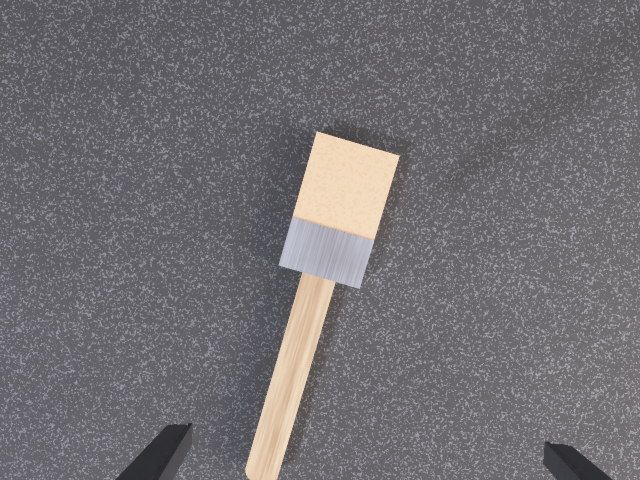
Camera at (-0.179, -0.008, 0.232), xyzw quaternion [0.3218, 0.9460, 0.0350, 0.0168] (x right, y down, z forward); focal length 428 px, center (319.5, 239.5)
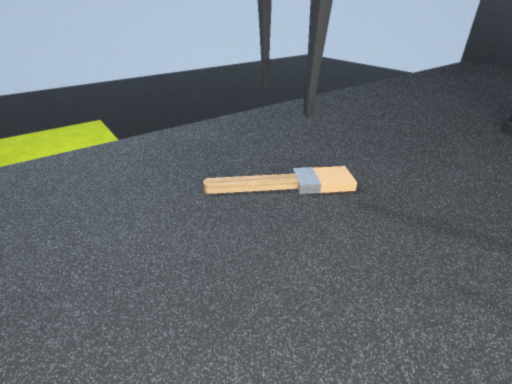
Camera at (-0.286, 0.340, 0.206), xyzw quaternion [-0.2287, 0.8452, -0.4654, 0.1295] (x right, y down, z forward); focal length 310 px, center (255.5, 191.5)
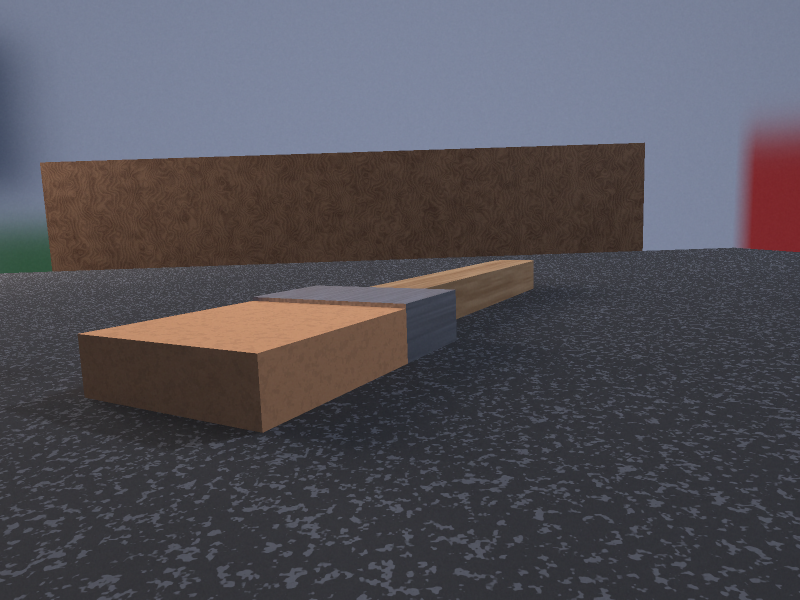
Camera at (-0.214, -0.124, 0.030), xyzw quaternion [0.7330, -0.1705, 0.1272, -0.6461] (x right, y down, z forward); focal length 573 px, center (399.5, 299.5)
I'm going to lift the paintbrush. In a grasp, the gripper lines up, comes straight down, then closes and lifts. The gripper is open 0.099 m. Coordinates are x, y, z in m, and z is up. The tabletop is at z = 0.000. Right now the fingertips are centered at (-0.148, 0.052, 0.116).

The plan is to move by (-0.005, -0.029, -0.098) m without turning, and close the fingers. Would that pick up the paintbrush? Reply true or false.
false

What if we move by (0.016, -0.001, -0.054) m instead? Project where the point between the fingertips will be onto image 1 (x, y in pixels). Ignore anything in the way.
(321, 391)

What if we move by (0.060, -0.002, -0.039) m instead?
(228, 474)

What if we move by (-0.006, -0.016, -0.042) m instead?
(343, 339)

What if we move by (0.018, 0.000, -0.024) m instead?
(318, 435)
